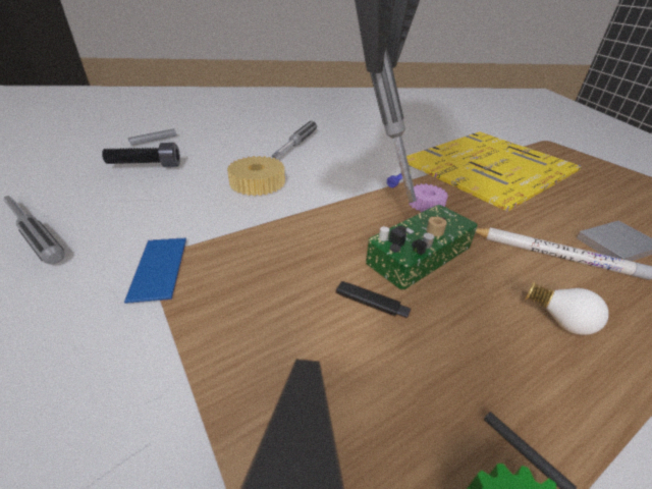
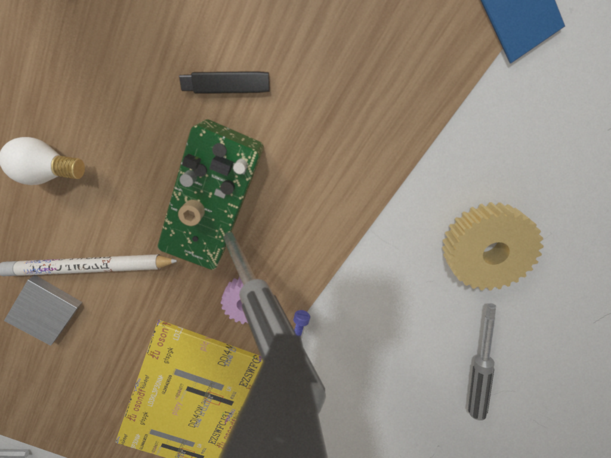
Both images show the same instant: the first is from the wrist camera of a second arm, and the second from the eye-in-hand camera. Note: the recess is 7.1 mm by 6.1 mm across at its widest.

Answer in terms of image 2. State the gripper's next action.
Swing the grasped driver's back end 24.7° left and 3.3° up in the image, pivoting on its tip. Roll it 17.5° clockwise, as seen from its back end. Shift the grasped driver 22 mm left and 10 mm up in the image. Then slide it straight in.
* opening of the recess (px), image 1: (437, 221)
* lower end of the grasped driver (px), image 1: (412, 201)
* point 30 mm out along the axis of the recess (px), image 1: (448, 182)
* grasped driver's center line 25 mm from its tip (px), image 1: (404, 168)
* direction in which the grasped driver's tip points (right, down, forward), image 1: [0.31, 0.88, 0.36]
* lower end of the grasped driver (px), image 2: (228, 236)
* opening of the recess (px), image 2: (189, 215)
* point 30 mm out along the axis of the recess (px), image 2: (168, 241)
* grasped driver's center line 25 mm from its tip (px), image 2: (239, 260)
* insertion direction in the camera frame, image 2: [0.03, -0.44, 0.90]
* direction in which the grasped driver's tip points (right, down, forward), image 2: [-0.39, -0.45, 0.80]
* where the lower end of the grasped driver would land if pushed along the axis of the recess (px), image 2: (230, 232)
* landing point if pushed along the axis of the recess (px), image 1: (411, 206)

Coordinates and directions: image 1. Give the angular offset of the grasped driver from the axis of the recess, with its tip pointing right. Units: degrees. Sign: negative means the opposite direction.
23.9
